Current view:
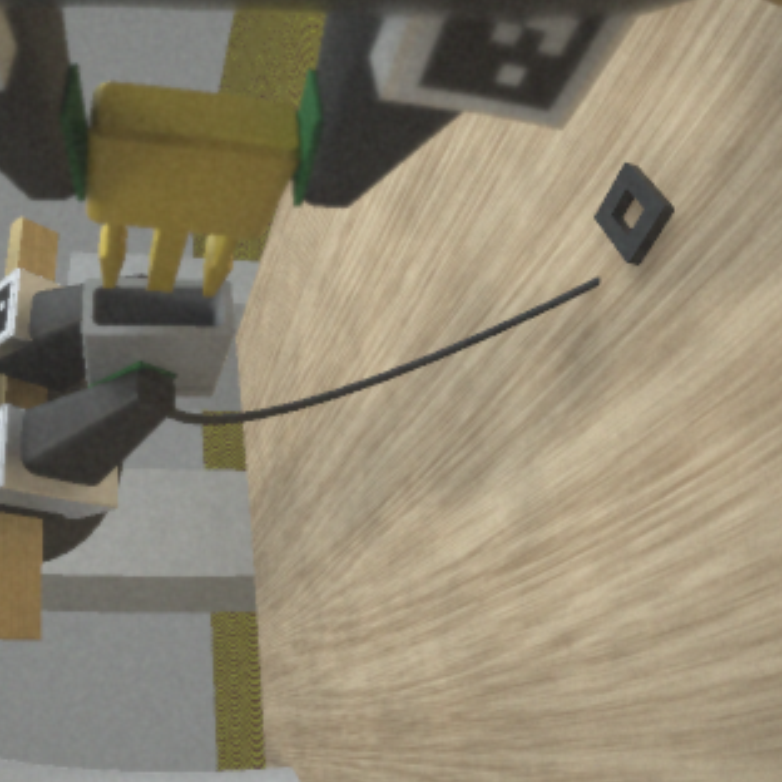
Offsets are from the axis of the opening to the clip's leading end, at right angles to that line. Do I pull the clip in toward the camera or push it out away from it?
Pull it in toward the camera, 5 mm.
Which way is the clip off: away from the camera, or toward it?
away
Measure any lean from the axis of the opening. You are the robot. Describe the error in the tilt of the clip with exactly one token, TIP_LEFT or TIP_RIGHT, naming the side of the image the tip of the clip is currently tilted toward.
TIP_LEFT
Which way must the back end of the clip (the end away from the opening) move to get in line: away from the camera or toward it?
Away from the camera
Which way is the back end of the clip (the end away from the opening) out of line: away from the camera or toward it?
Toward it
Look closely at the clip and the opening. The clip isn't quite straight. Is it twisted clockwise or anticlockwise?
clockwise
